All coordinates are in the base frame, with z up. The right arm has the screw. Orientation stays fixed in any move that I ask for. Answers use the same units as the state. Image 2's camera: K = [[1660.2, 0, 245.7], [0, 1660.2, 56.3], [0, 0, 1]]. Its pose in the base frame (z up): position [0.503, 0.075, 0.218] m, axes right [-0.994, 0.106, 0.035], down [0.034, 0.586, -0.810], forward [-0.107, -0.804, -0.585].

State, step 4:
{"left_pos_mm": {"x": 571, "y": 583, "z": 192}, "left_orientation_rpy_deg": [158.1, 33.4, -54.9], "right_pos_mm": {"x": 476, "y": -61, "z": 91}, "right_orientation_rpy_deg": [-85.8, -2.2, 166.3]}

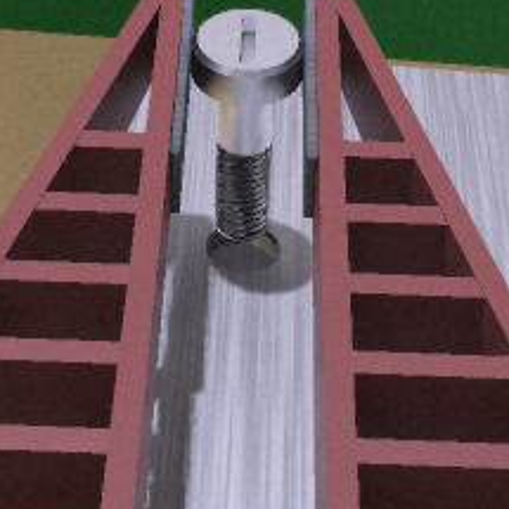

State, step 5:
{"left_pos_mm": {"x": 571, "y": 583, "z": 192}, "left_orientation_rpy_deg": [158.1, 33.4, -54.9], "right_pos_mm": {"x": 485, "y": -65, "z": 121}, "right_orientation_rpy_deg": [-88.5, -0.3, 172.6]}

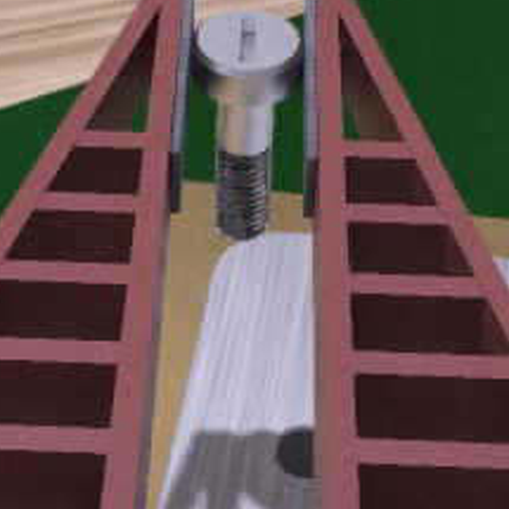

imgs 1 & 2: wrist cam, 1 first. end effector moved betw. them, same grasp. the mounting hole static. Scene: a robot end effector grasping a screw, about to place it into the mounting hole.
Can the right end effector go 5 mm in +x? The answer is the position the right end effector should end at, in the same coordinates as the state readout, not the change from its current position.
{"x": 490, "y": -65, "z": 121}
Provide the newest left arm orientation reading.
[158.1, 33.4, -54.9]
